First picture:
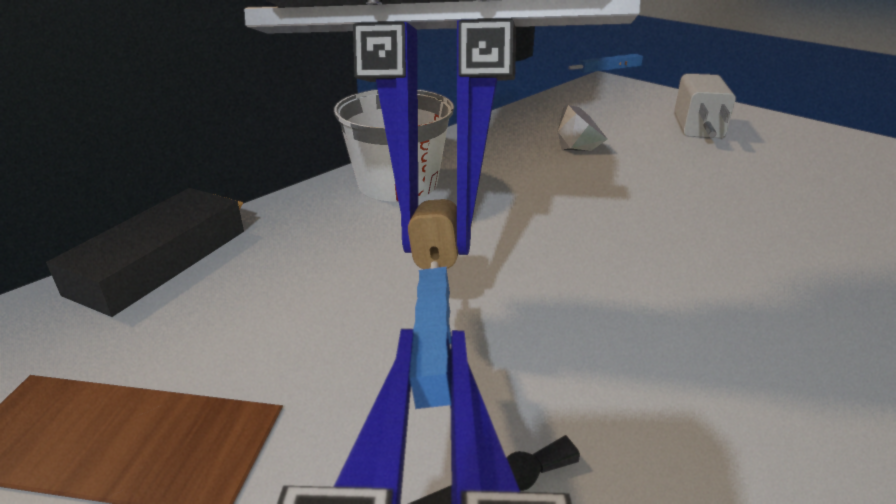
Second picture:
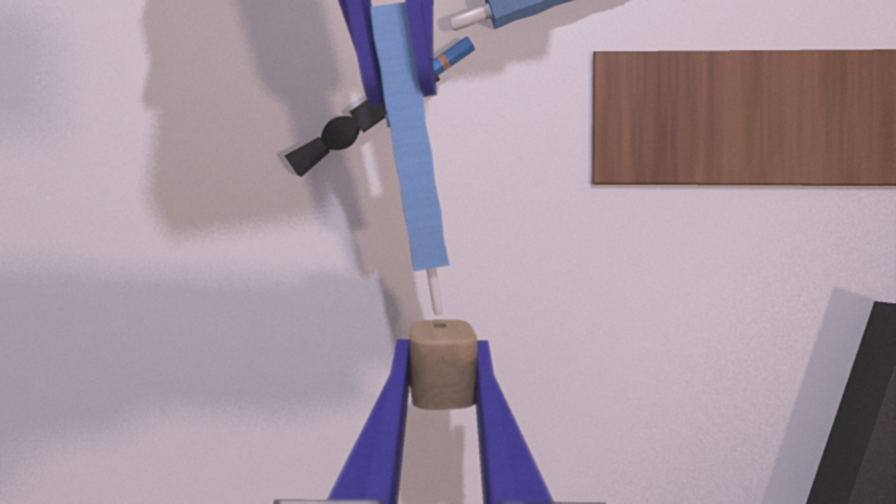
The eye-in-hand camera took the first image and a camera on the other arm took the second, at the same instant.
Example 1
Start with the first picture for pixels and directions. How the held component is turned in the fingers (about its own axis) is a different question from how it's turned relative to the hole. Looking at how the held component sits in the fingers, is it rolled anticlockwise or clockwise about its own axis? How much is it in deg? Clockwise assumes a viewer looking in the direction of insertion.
anticlockwise, 10°
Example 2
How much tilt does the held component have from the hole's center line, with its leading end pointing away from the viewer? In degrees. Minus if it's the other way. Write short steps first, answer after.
If it were straight, the held component would be seen about 27° from end-on
It's seen about 22° from end-on
Its rear end leans 27 - 22 = 5° toward the viewer, so its leading end points away from the viewer
So: 5
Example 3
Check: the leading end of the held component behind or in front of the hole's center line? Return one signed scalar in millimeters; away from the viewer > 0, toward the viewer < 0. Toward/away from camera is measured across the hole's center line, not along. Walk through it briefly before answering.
The first picture: leading end at [435, 266], hole at [434, 253]
The second picture: leading end at [438, 313], hole at [439, 325]
Let g be the gap along the axis, d the offset away from the first picture's camera, and s the offset to the right in the first picture
s ≈ 1.7 mm
In the first picture it looks 4.1 mm out along the axis: 0.44 g + 0.9 d - 0.01 s = 4.1
In the second picture it looks 3.1 mm out along the axis: 0.97 g + 0.24 d + 0.1 s = 3.1
Solving: g = 2.1 mm, d = 3.5 mm
So: 3.5
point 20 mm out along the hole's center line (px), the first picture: [424, 279]
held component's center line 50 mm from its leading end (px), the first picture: [432, 340]
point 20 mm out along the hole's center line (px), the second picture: [439, 244]
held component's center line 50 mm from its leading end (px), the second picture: [405, 110]
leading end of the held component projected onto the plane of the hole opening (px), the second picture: [438, 321]
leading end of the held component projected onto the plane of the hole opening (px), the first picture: [435, 263]
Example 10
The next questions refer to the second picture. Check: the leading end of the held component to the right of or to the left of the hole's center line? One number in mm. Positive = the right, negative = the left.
-0.3
